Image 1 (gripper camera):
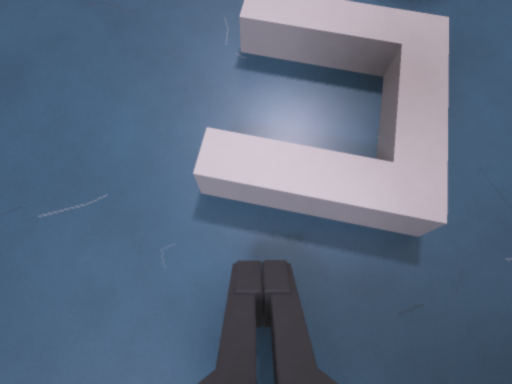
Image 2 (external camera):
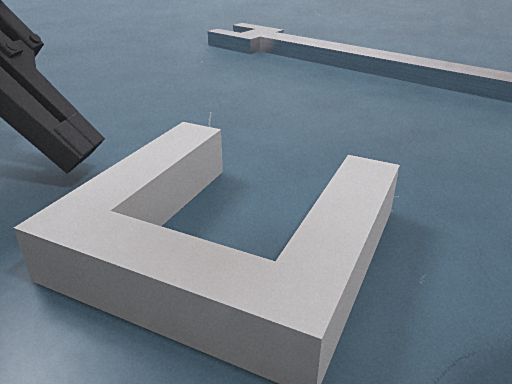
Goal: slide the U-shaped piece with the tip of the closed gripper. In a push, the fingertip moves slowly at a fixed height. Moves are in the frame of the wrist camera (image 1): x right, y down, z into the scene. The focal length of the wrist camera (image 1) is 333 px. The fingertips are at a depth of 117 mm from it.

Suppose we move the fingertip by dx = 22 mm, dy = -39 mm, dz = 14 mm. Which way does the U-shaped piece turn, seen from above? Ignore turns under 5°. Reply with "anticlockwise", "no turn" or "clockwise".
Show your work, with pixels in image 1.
The push goes from [261, 277] to [316, 169].
In image 1, it goes mostly up.
The center of mass is at [347, 106].
The push's line passes through the center of mass.
Pushing up, through the center of mass, slides it with almost no turn.
Answer: no turn

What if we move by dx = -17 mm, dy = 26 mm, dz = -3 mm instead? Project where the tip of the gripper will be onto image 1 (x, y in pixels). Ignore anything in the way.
[212, 353]
